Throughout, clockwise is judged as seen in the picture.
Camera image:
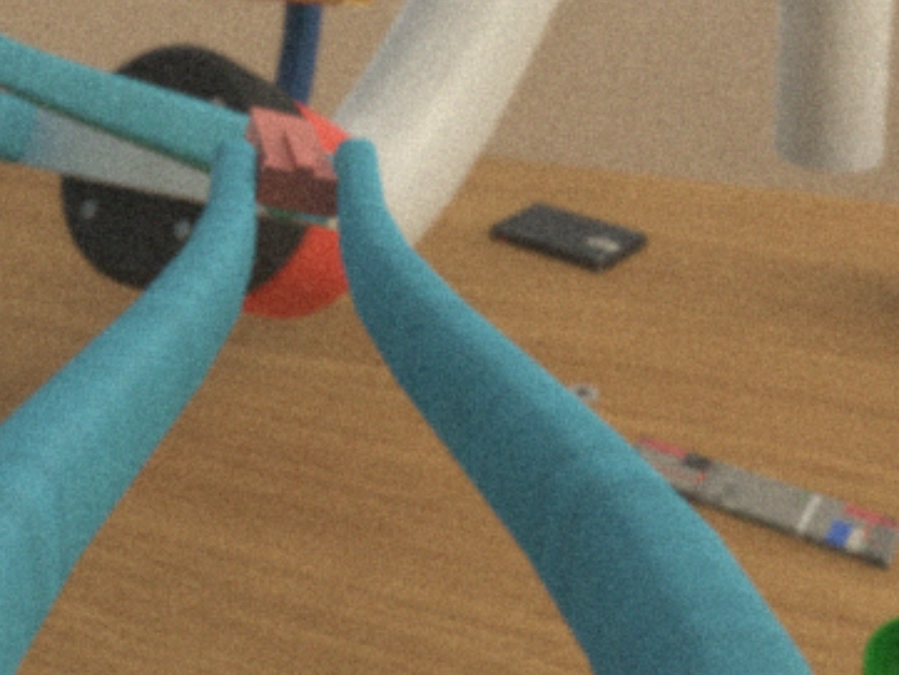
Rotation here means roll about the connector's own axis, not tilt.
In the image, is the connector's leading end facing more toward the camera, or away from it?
Away
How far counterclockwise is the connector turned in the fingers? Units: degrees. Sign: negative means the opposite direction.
-16.0
